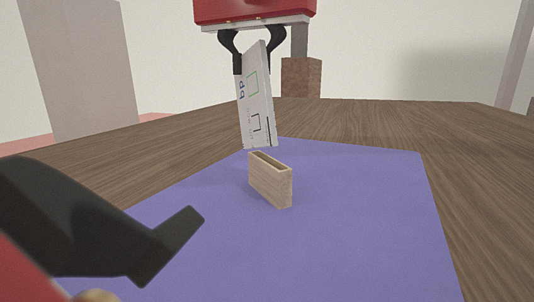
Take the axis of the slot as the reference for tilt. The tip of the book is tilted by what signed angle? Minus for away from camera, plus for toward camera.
+17.0°
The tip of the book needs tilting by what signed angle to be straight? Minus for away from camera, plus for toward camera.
-17.0°
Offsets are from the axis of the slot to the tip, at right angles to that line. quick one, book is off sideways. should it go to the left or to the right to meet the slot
to the right
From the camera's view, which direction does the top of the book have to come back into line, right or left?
Right
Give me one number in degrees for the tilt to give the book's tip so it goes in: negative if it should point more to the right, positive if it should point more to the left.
+6.5°
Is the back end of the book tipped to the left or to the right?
left
